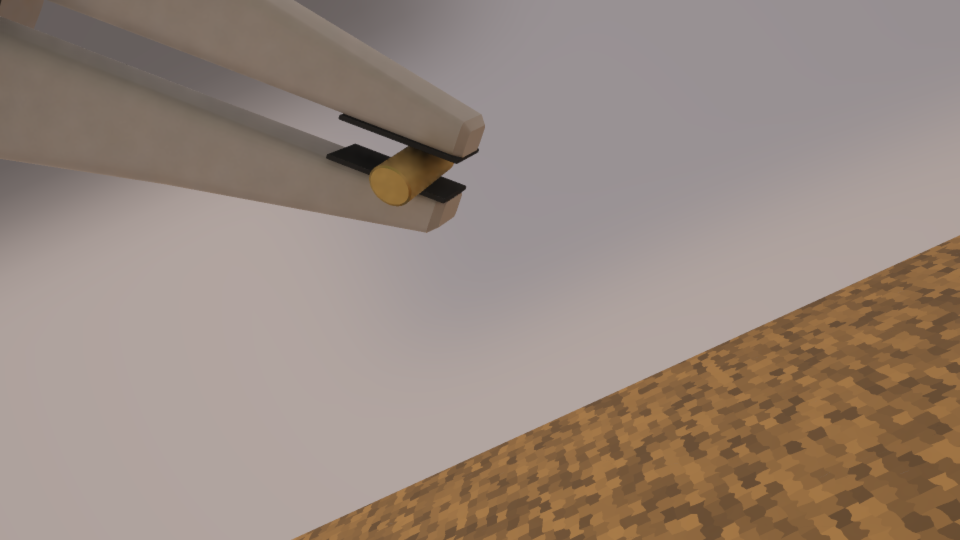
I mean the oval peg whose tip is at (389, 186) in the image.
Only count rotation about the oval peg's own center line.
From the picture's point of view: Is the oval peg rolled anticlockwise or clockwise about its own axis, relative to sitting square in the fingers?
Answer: clockwise

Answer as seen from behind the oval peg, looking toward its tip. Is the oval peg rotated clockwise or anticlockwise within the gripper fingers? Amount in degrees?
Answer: 21 degrees anticlockwise

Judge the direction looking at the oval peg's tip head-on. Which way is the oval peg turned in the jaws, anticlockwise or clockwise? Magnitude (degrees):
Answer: 21 degrees clockwise

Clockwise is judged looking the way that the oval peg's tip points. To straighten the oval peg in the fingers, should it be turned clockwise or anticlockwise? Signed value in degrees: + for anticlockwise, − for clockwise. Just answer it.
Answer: -21
